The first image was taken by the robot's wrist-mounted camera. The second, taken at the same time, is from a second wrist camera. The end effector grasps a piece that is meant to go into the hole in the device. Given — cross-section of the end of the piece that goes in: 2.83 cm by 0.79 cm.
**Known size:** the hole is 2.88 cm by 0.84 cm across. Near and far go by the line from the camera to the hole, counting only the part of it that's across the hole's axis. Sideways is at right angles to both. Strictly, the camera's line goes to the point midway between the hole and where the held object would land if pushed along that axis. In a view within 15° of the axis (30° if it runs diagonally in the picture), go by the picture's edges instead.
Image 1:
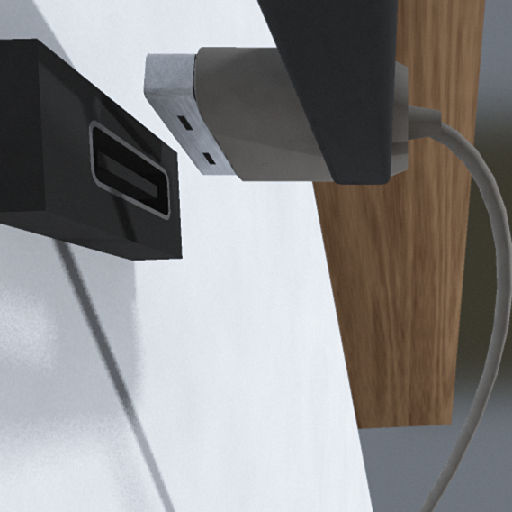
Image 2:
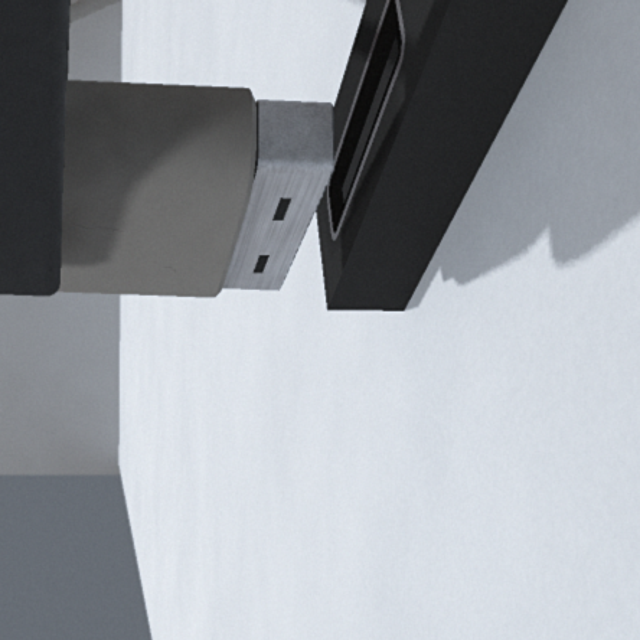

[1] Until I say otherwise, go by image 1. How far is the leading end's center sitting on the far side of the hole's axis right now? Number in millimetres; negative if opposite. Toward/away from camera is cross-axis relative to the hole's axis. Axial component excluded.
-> +4.9
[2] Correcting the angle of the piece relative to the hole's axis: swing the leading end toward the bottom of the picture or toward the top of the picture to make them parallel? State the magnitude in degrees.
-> Down, 2°
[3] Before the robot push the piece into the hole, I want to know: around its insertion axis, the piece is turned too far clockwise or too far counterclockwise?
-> Too far clockwise
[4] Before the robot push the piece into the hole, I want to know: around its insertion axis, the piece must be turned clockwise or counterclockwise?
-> Counterclockwise
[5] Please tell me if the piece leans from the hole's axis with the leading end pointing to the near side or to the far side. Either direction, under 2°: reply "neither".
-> neither
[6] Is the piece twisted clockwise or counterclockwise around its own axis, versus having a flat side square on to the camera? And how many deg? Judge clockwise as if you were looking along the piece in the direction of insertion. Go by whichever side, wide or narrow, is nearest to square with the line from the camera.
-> Clockwise, 31°
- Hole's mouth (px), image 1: (135, 176)
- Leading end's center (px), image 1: (178, 121)
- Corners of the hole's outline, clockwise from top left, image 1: (91, 123), (166, 174), (168, 217), (94, 179)
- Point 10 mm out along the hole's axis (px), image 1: (192, 174)
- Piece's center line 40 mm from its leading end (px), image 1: (401, 122)
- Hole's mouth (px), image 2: (360, 127)
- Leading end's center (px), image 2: (303, 207)
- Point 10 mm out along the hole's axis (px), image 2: (275, 126)
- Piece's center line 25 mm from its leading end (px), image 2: (84, 198)
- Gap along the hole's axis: 7.2 mm
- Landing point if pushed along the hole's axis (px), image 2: (365, 208)
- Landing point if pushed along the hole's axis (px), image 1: (137, 122)
